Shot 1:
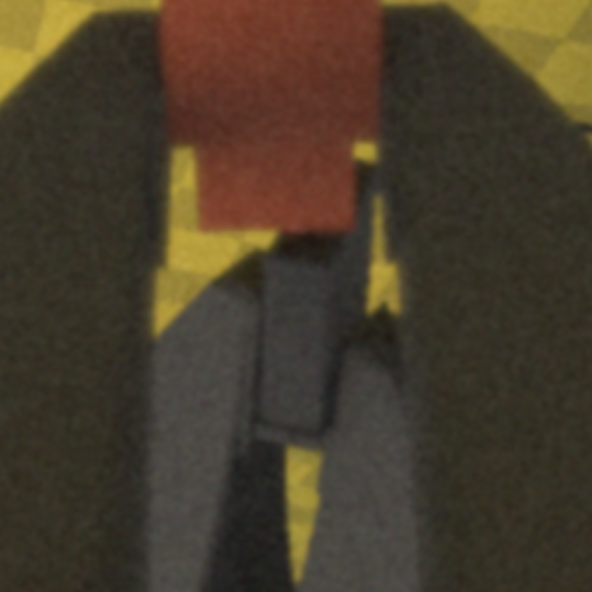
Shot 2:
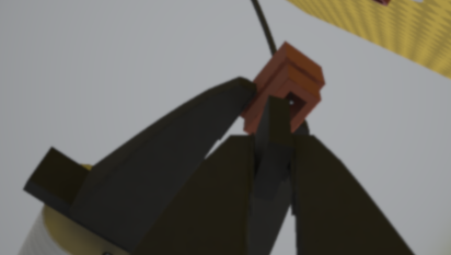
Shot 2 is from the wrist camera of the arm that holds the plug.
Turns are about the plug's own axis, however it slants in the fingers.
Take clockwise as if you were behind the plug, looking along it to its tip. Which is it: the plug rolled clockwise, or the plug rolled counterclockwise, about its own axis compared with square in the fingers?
Clockwise
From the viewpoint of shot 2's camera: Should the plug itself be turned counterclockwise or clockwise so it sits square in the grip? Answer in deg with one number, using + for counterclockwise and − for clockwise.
+17
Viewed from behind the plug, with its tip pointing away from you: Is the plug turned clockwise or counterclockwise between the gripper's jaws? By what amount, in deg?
17° clockwise
